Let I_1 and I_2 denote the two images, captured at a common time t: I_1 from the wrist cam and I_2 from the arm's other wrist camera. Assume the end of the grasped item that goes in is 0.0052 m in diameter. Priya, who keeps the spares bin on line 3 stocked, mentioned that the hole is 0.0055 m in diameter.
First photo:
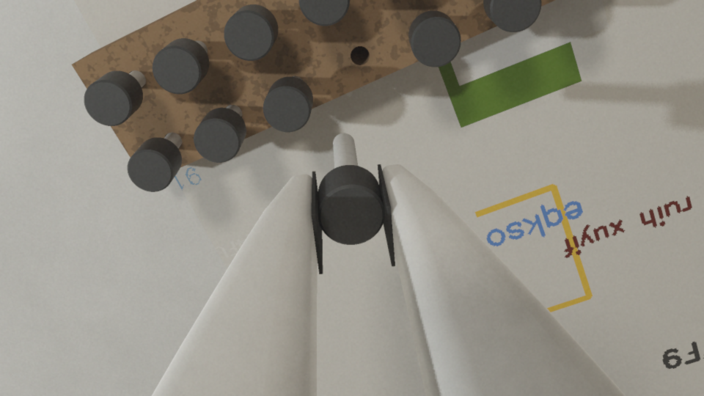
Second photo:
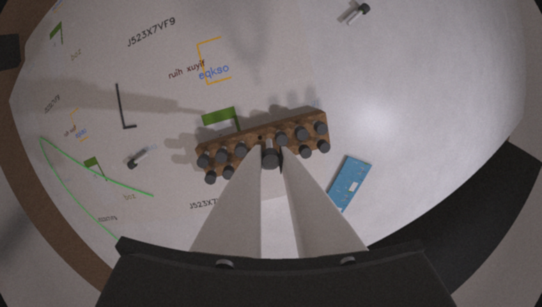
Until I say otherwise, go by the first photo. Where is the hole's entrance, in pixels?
[360, 55]
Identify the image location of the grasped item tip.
[343, 143]
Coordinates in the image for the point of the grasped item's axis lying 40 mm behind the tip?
[351, 214]
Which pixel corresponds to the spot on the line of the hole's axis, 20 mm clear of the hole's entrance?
[359, 72]
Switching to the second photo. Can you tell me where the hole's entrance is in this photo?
[259, 137]
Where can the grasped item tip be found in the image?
[268, 140]
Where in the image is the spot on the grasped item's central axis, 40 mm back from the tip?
[270, 161]
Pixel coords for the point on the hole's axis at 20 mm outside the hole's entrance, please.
[261, 144]
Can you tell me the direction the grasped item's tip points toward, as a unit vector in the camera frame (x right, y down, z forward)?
[-0.05, -0.41, 0.91]
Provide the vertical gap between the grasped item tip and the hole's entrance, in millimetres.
40.6 mm
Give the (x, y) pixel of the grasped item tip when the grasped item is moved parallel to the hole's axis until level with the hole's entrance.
[265, 127]
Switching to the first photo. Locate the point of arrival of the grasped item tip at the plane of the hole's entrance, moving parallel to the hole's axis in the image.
[347, 96]
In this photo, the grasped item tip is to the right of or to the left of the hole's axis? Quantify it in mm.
Left, 3.7 mm
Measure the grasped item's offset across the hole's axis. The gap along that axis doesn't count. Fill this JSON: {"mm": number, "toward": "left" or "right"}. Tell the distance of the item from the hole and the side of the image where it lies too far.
{"mm": 3.7, "toward": "left"}
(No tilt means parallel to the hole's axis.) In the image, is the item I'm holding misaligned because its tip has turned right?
No
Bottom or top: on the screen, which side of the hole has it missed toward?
bottom
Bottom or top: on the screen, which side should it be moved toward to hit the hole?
top
